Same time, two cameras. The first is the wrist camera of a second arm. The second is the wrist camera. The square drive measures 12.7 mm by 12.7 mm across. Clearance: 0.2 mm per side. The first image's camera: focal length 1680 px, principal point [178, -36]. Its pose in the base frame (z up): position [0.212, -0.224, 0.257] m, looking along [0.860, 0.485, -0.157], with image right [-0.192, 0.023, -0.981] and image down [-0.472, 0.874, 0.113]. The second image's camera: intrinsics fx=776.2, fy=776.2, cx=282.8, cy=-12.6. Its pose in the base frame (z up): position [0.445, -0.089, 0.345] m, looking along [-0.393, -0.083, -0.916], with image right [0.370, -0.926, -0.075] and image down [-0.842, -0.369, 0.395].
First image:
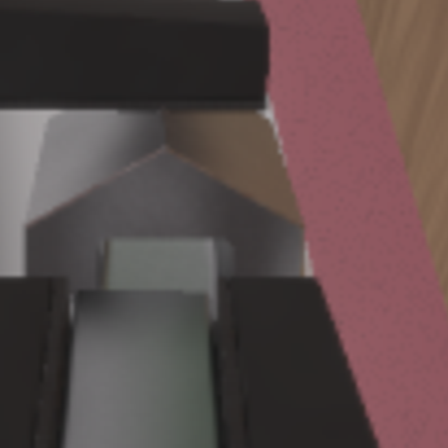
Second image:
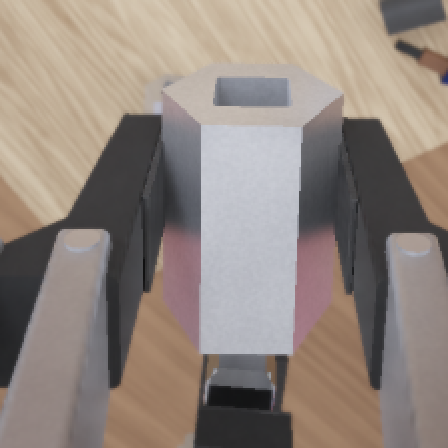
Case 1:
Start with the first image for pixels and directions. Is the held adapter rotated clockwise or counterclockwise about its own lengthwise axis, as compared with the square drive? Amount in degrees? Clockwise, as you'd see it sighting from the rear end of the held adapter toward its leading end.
0°
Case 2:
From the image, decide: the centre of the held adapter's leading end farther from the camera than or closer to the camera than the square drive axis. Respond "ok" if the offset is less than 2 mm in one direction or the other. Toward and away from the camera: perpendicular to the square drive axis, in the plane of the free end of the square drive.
ok
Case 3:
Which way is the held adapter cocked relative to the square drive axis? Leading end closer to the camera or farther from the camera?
Closer
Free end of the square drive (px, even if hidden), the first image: [141, 346]
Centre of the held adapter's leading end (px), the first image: [163, 305]
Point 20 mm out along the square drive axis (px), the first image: [142, 256]
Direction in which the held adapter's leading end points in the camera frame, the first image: [0.02, 0.15, -0.99]
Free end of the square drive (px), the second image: [243, 352]
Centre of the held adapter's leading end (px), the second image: [247, 303]
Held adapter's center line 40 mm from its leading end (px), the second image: [252, 102]
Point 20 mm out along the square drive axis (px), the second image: [255, 257]
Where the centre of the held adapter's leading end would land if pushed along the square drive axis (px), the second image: [242, 344]
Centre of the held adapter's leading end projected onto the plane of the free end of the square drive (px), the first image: [164, 347]
